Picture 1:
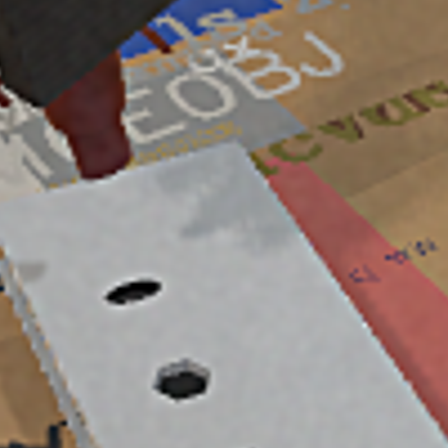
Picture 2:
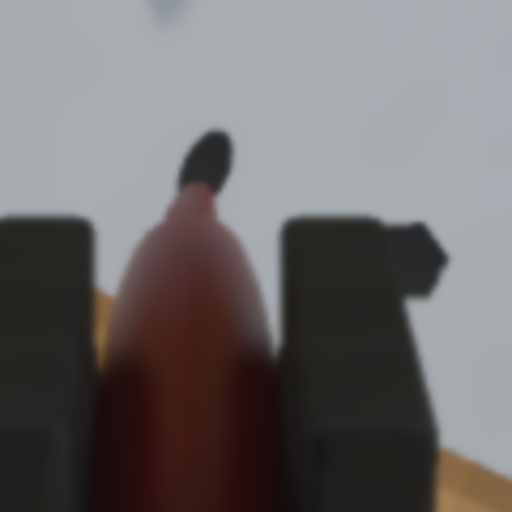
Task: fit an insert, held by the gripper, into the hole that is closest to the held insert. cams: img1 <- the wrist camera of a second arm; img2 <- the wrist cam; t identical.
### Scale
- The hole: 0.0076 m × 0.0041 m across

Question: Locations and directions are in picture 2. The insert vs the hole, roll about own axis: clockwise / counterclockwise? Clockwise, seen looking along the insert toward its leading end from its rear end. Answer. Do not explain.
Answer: counterclockwise
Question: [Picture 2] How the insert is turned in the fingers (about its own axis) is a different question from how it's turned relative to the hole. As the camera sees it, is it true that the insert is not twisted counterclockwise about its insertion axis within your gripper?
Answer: Yes
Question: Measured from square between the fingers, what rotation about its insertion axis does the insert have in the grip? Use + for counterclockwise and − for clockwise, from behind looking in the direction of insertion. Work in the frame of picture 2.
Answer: -19.1°
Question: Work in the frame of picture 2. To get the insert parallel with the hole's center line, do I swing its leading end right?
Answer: yes
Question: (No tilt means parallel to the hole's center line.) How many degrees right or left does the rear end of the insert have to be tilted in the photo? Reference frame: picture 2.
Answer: 3.0° left.
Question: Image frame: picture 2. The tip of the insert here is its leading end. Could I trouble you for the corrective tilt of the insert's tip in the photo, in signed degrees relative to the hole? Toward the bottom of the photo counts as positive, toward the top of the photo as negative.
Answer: +12.0°
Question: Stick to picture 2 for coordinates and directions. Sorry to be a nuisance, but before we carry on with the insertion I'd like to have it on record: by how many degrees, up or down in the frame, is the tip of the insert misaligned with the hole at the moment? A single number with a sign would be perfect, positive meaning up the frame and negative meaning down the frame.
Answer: +12.0°
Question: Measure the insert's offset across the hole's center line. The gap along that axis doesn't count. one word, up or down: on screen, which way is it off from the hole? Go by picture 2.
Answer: down
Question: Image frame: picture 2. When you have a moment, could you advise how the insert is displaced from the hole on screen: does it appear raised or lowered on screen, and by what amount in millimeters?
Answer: Lowered, 1 mm
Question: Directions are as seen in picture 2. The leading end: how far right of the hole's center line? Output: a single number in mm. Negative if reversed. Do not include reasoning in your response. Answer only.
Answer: 0
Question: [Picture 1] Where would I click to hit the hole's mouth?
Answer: [133, 291]
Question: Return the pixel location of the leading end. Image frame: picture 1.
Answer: [107, 166]
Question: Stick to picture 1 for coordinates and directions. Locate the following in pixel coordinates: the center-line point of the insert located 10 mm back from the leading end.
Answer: [87, 109]
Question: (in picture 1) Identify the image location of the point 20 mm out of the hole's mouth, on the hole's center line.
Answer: [117, 172]
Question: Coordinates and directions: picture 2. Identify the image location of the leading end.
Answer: [187, 224]
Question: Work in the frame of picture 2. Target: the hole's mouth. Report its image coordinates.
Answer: [205, 170]
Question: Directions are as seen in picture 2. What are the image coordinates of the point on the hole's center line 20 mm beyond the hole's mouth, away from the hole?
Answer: [193, 206]
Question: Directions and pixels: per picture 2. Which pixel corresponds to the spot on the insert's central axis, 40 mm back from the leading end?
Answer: [187, 487]
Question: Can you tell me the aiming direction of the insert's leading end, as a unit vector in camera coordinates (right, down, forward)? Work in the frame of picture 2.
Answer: [0.00, -0.31, 0.95]
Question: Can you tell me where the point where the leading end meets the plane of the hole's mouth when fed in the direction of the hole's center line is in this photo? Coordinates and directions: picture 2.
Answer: [200, 183]
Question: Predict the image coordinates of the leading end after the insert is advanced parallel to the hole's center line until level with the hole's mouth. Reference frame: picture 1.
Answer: [125, 294]
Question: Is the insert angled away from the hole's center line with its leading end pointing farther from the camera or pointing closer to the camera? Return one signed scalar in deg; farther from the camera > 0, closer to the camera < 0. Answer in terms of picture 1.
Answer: 9.9
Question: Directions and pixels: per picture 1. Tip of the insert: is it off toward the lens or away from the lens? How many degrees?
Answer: Away from the lens, 9.9°
